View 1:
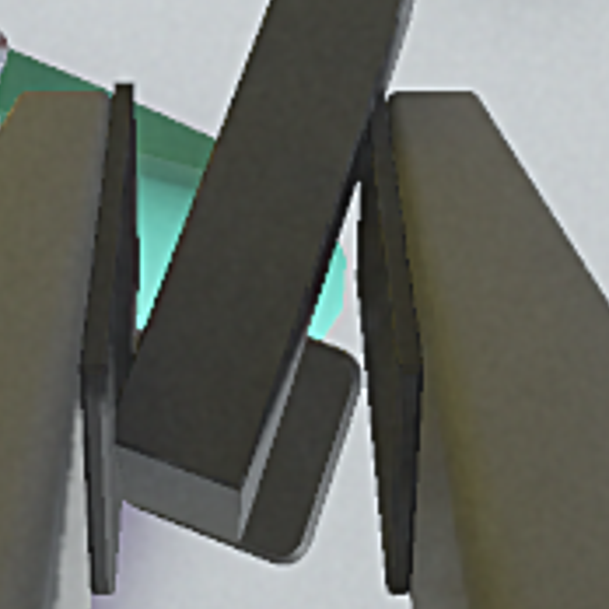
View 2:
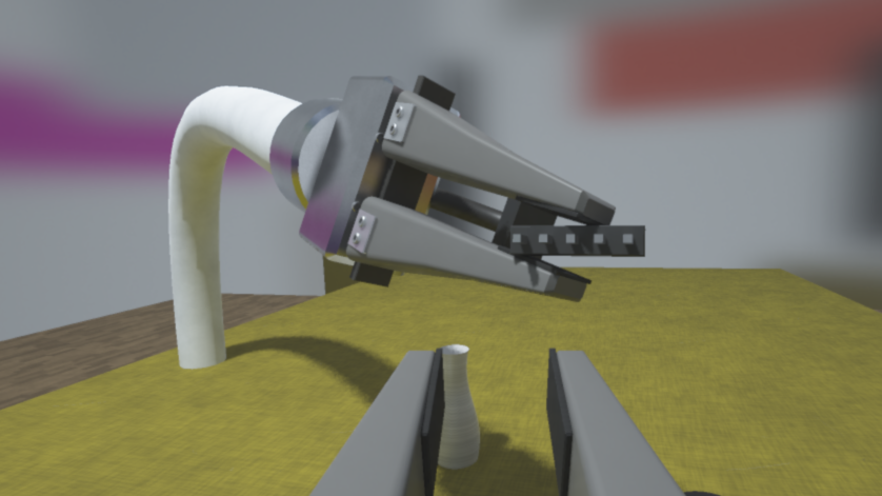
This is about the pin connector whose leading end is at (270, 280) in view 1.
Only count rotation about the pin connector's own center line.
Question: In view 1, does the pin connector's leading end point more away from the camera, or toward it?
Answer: away
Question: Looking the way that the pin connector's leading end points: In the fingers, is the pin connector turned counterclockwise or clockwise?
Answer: clockwise
